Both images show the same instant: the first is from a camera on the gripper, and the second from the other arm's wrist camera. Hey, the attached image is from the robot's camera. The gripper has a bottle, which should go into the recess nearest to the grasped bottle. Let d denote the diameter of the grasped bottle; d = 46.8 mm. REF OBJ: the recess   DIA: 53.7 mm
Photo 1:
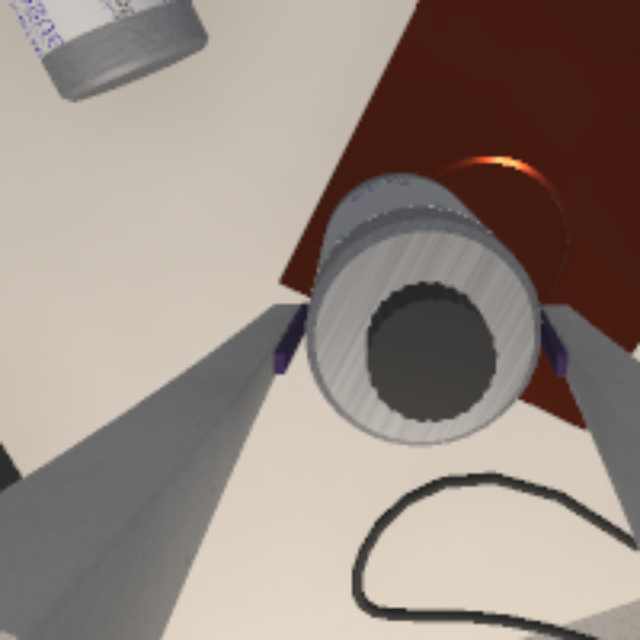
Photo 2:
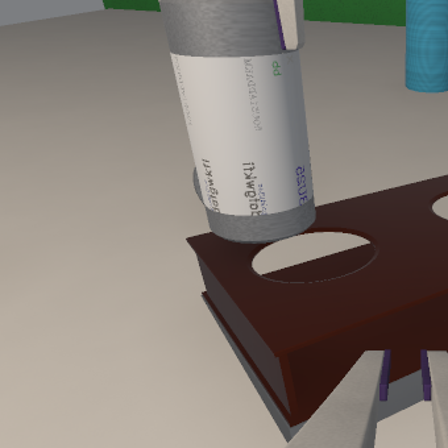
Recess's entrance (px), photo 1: (486, 245)
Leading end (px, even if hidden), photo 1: (399, 247)
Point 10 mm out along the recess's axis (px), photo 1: (490, 251)
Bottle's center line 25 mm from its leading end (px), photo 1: (405, 265)
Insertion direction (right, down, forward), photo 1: [-0.05, -0.20, 0.98]
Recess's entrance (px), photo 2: (314, 252)
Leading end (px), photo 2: (264, 223)
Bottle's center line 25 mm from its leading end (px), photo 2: (255, 168)
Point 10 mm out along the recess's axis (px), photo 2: (310, 230)
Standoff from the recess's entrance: 8.6 mm
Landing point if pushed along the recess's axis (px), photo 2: (267, 240)
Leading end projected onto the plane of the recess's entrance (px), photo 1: (399, 241)

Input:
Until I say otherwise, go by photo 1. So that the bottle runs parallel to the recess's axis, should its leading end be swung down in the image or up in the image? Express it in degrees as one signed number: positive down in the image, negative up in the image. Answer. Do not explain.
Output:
0.1

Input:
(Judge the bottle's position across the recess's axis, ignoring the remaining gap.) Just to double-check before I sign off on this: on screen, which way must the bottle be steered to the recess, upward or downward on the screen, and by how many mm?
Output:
Downward, 1.4 mm

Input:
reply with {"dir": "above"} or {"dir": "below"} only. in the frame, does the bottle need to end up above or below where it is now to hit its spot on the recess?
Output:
{"dir": "below"}

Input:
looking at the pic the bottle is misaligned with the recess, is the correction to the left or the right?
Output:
to the right

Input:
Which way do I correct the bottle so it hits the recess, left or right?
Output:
right

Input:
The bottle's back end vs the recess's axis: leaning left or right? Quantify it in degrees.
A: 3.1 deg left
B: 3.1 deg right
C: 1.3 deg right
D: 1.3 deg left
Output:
B

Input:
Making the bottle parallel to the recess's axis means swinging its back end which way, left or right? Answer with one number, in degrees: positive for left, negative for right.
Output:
3.1

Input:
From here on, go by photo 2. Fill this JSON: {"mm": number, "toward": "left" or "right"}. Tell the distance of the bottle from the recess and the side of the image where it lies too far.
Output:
{"mm": 19.2, "toward": "left"}

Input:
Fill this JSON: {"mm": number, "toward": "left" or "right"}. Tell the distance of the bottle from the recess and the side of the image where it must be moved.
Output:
{"mm": 19.2, "toward": "right"}
